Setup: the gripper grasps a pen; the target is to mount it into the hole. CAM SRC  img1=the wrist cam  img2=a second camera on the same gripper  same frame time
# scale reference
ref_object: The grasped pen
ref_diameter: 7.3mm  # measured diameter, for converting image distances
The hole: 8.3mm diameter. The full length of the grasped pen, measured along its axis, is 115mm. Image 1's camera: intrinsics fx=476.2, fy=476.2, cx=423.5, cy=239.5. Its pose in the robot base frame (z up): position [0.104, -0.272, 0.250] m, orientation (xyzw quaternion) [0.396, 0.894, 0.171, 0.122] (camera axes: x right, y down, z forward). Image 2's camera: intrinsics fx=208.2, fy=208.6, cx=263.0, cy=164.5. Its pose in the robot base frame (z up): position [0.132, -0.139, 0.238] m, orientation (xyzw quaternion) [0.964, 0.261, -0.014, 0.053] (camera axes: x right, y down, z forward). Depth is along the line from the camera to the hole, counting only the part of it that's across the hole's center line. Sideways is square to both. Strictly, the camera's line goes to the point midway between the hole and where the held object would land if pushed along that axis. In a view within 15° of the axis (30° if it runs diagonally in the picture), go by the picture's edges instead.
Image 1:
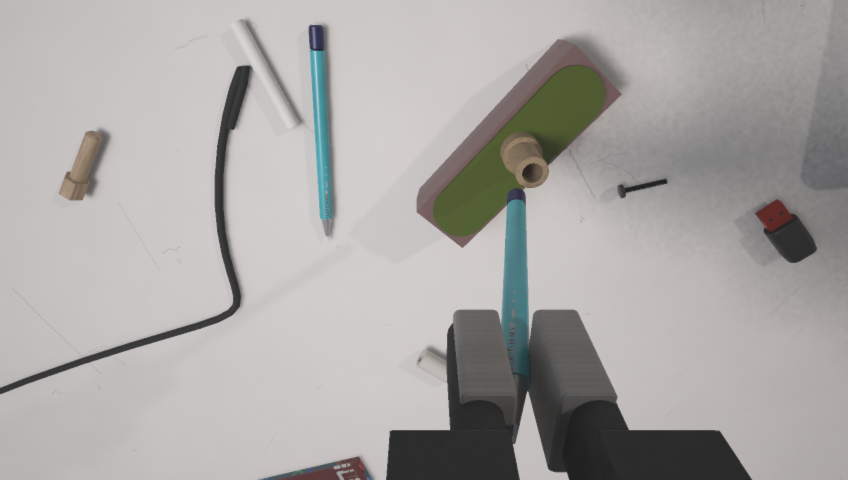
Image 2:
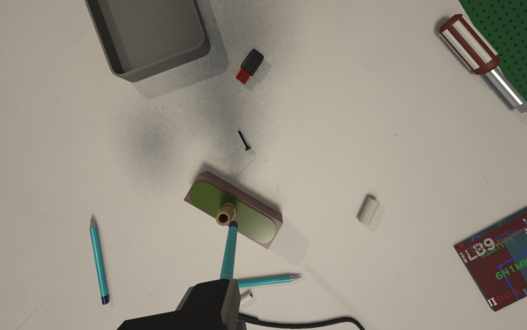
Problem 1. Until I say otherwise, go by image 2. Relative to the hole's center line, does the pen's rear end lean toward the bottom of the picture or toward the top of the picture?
Down

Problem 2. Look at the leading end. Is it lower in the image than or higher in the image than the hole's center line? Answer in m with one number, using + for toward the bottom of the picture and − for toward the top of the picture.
0.0042

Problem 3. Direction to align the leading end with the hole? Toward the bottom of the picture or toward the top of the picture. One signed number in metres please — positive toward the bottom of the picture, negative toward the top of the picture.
-0.0042

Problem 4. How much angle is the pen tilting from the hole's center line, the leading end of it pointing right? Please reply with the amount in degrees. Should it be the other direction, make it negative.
-5
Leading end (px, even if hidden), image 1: (516, 195)
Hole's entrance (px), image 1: (532, 173)
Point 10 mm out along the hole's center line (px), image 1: (537, 182)
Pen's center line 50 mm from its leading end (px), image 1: (515, 263)
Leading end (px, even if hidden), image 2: (233, 224)
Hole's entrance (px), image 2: (223, 218)
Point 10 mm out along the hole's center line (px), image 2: (220, 221)
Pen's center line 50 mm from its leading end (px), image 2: (228, 259)
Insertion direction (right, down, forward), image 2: [0.00, 0.00, 1.00]
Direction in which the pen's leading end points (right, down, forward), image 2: [-0.08, -0.16, 0.98]
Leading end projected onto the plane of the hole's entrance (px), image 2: (234, 223)
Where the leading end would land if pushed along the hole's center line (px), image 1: (515, 193)
